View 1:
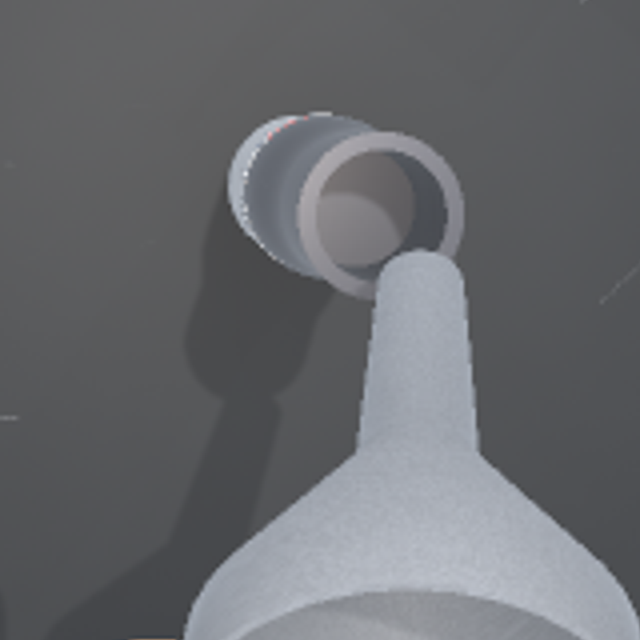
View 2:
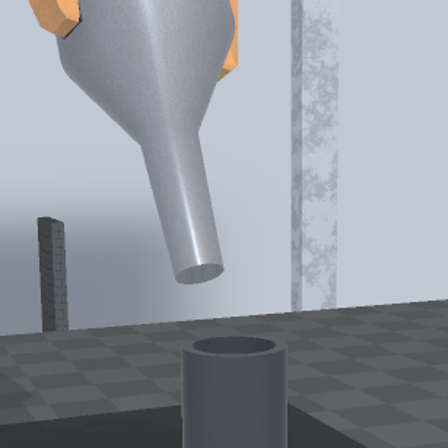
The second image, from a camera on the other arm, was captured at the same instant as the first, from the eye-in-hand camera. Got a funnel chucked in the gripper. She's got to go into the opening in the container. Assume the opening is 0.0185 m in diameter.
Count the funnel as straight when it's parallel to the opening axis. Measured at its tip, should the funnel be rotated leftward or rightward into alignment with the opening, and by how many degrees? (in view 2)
Leftward, 11°
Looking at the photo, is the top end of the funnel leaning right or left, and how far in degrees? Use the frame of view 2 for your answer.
Left, 11°
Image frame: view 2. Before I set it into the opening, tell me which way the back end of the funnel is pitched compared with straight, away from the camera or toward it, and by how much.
Away from the camera by 29°
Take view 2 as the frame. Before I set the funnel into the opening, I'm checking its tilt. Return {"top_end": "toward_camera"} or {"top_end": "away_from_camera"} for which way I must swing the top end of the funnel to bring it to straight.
{"top_end": "toward_camera"}
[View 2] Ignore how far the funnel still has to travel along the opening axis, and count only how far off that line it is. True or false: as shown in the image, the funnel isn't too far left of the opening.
False
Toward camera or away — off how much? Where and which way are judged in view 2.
4 mm away from the camera.
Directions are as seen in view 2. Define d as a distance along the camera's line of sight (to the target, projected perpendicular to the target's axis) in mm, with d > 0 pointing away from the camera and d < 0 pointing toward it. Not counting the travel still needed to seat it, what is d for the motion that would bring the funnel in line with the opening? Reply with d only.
-4
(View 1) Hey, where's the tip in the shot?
(420,286)
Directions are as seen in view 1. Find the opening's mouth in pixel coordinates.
(382,216)
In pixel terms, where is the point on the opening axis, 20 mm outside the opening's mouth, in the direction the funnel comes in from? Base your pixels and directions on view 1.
(408,225)
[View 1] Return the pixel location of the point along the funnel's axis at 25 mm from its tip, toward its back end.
(418,414)
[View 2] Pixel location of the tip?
(199,274)
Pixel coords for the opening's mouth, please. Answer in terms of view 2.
(233,345)
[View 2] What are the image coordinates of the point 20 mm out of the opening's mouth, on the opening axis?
(232,254)
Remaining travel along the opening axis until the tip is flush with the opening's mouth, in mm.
15 mm
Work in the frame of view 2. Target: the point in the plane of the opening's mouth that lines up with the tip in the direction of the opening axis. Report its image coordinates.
(200,341)
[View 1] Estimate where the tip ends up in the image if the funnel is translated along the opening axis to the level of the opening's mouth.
(400,274)
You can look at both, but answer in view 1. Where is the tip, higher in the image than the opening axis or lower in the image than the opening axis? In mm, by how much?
8 mm lower
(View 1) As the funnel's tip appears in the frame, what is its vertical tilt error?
Tip tilted up
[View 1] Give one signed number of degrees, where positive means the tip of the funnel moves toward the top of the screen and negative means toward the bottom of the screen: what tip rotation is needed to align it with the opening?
-29
